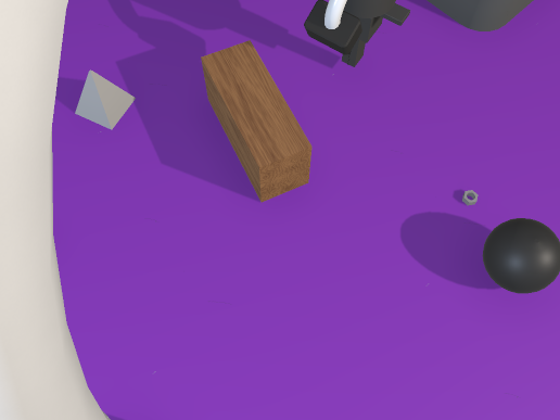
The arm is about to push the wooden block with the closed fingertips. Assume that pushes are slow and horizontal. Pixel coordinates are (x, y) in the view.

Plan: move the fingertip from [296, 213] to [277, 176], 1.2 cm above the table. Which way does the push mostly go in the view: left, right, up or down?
up

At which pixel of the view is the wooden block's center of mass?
[255, 121]

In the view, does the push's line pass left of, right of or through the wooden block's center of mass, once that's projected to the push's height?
Through it

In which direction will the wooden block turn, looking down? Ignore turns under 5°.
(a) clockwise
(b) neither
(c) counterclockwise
b
